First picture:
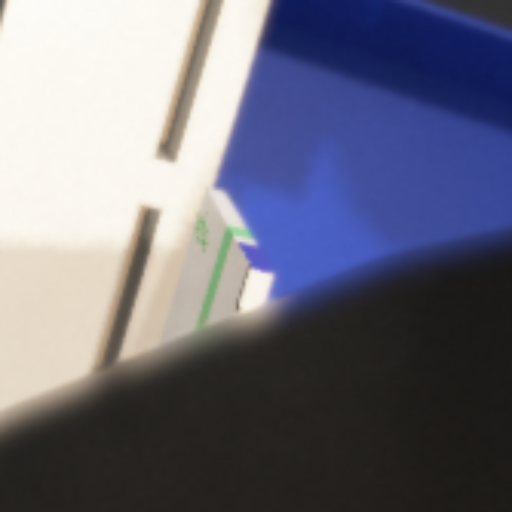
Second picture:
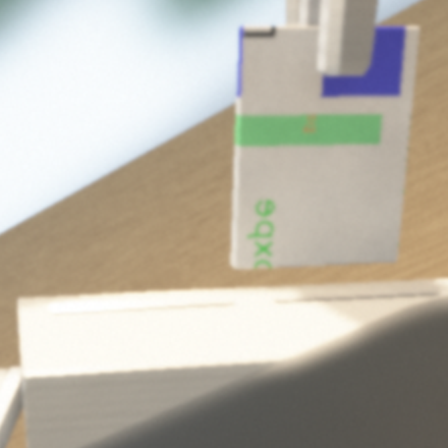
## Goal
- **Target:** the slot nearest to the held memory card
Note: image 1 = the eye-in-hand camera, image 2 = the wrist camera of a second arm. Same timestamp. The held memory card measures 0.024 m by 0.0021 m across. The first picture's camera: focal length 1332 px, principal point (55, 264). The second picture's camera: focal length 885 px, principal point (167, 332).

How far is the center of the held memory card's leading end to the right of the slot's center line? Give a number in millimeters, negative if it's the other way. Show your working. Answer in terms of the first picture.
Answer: Leading end at (184, 288), slot at (123, 307)
Gap along the axis ≈ 3.1 mm
Pushed straight in, it lands at (181, 280)
Its miss has a component of 63.9 px right
Scale that way ≈ 8.63 px/mm
Offset = 63.9 / 8.63 = 7.4 mm
Final answer: +7.4
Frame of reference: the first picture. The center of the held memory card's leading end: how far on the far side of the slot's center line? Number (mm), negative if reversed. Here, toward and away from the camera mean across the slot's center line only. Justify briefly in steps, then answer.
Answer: The first picture: leading end at (184, 288), slot at (123, 307)
The second picture: leading end at (314, 264), slot at (360, 295)
Let g be the gap along the axis, d the offset away from the first picture's camera, and s the offset to the right in the first picture
s ≈ 7.4 mm
In the first picture it looks -0.6 mm out along the axis: 0.32 g + 0.95 d - 0.07 s = -0.6
In the second picture it looks 4.0 mm out along the axis: 0.96 g + 0.23 d + 0.16 s = 4.0
Solving: g = 3.2 mm, d = -1.2 mm
Final answer: -1.2
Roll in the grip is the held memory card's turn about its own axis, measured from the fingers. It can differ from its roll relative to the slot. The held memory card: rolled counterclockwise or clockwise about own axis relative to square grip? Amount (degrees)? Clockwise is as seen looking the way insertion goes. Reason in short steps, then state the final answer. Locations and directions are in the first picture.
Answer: Across its leading end, its midline runs from (176, 286) to (193, 291)
Square in the fingers, that would run from (175, 288) to (194, 289)
So it's rolled about 13° clockwise
Final answer: 13° clockwise
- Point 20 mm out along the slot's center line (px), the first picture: (136, 368)
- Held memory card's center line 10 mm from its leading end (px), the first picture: (195, 316)
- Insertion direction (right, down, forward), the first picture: [-0.02, -0.28, 0.96]
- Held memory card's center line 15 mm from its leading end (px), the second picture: (321, 157)
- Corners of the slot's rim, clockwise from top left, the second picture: (272, 296), (438, 288), (447, 293), (278, 302)
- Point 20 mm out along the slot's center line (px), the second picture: (372, 148)
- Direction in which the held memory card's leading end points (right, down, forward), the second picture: [-0.01, 0.94, 0.33]
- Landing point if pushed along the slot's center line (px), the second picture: (313, 285)
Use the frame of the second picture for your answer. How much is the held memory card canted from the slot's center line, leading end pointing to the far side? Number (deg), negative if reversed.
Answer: 0
